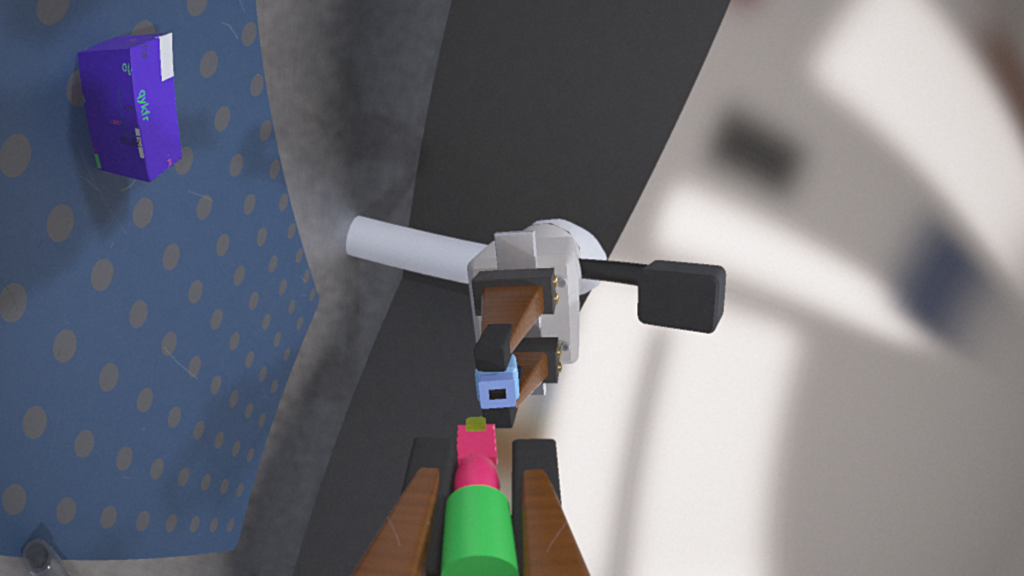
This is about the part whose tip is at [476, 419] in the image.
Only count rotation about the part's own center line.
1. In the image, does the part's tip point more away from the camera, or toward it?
away
